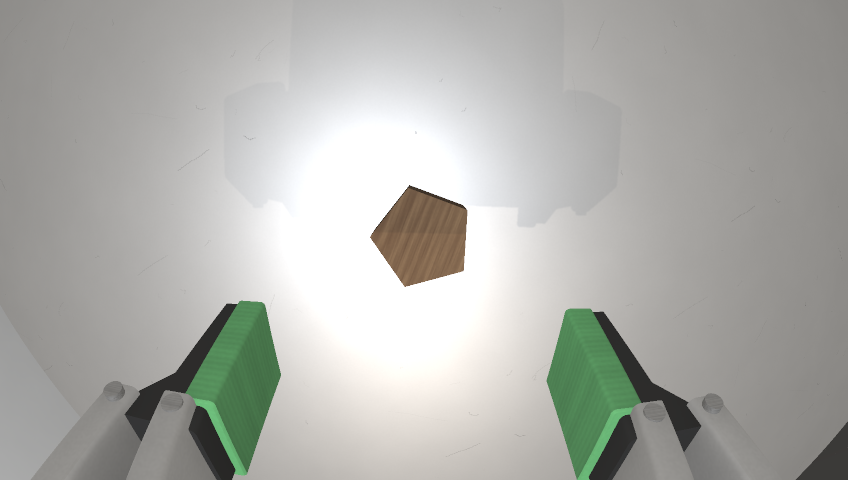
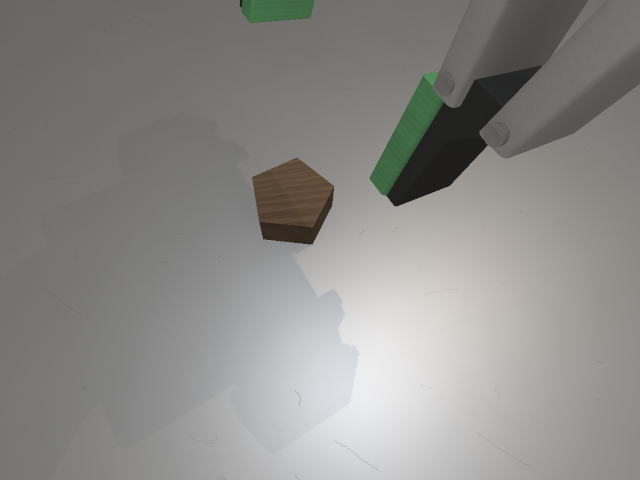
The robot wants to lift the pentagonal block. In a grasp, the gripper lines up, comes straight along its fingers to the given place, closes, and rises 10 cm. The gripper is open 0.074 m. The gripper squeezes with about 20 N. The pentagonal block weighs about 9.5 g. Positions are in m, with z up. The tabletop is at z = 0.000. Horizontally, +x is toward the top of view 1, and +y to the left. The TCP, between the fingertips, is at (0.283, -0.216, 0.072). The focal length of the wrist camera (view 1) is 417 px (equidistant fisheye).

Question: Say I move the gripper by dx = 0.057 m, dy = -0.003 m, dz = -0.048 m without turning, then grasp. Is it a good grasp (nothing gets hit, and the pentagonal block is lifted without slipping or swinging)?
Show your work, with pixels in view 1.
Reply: Open fingertips: (316, 130) and (528, 135)
Their height above the table: 0.024 m
Way in: clear.
Between the pads: nothing. They close 0.014 m to the side of it.
Answer: No.
